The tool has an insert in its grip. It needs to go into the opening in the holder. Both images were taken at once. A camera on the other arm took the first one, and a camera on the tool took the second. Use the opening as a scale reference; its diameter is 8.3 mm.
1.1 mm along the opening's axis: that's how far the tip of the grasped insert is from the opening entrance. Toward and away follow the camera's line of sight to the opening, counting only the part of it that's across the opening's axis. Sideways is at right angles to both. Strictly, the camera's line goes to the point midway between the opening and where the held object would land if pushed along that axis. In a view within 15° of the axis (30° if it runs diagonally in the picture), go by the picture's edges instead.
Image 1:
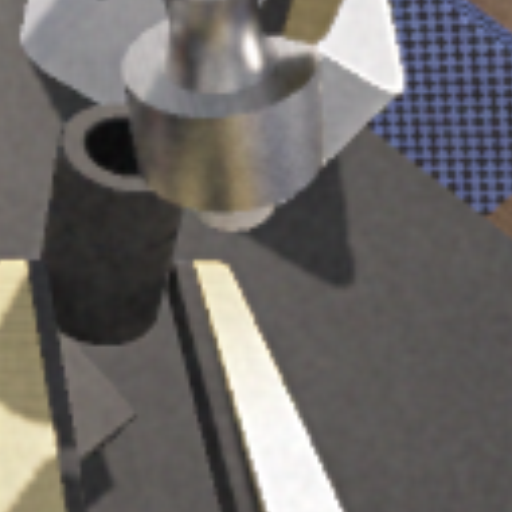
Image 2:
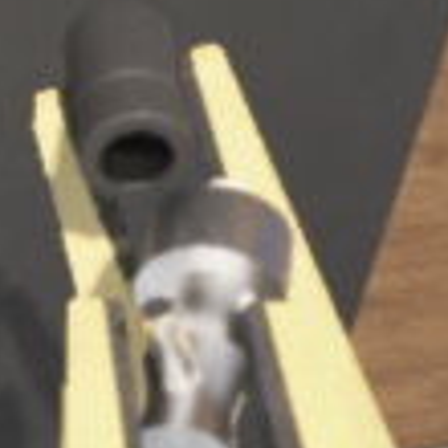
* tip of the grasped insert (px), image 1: [234, 205]
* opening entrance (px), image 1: [127, 146]
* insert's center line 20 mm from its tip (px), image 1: [215, 30]
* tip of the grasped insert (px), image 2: [226, 202]
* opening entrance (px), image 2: [136, 159]
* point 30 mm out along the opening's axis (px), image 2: [170, 355]
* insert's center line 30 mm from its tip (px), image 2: [194, 390]
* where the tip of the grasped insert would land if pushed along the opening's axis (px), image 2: [225, 196]
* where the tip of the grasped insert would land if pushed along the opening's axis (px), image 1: [231, 213]

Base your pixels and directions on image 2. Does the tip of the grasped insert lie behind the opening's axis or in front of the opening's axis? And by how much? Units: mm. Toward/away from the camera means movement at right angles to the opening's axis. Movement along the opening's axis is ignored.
behind, 8.5 mm

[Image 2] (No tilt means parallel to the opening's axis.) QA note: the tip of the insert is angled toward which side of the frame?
Right

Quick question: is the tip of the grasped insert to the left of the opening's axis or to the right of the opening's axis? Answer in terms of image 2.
right

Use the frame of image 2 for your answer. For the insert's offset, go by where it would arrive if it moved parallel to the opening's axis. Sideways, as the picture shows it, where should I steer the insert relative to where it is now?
Further left

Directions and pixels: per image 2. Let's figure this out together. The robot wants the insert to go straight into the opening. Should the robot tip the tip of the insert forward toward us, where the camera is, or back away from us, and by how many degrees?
Forward toward us, 5 degrees.

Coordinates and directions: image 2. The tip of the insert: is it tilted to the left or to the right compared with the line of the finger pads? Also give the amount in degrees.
right, 15°
